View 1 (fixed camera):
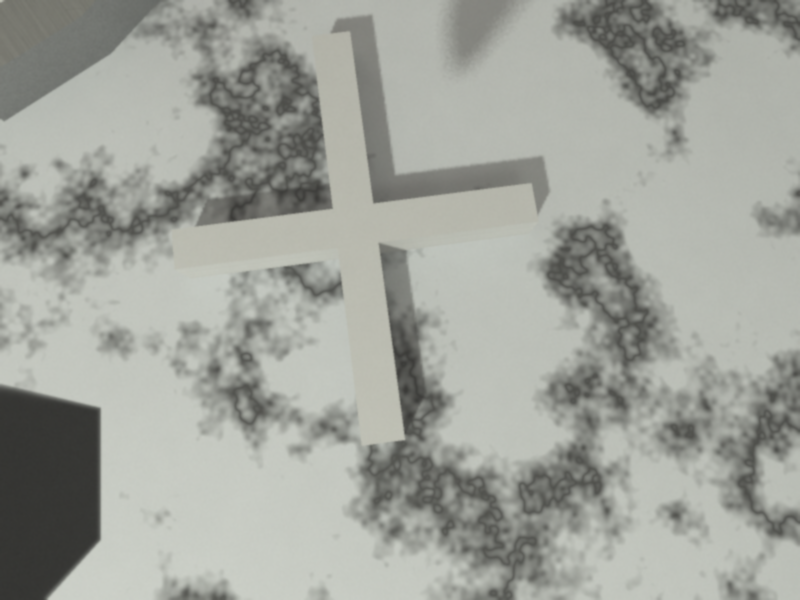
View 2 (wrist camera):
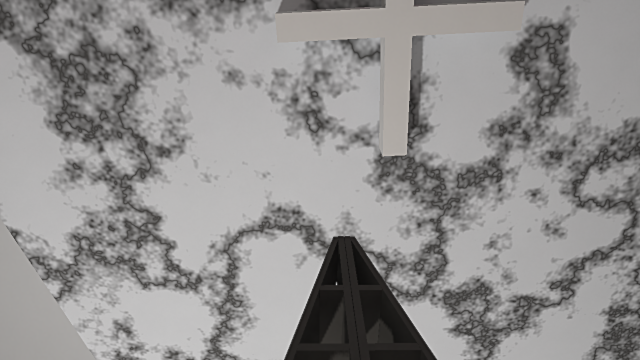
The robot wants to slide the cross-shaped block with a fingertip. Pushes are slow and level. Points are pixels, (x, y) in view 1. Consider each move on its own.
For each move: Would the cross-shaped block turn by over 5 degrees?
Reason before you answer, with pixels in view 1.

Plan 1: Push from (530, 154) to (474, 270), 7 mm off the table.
Center of mass: (357, 231)
Looking along the push, its line passes 46 mm left of the center of mass.
Pushing on the left turns it clockwise.
Answer: Yes.

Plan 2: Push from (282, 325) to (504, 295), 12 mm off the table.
Center of mass: (357, 231)
Looking along the push, its line passes 32 mm right of the center of mass.
Pushing on the right turns it counterclockwise.
Answer: Yes.

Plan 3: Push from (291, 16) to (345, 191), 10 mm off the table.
Center of mass: (357, 231)
The line of the push goes through the center of mass.
The fingertip meets that side 81° from head-on, so it slides along it, and the force ends up left of the center of mass.
That turns it clockwise.
Answer: Yes.

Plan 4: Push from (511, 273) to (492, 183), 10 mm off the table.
Center of mass: (357, 231)
Looking along the push, its line passes 53 mm right of the center of mass.
Pushing on the right turns it counterclockwise.
Answer: Yes.

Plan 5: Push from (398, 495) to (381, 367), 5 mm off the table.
Center of mass: (357, 231)
Looking along the push, its line passes 2 mm right of the center of mass.
That leaves almost no lever to turn it.
Answer: No.

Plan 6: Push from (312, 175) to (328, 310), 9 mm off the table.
Center of mass: (357, 231)
Looking along the push, its line passes 14 mm right of the center of mass.
Pushing on the right turns it counterclockwise.
Answer: Yes.
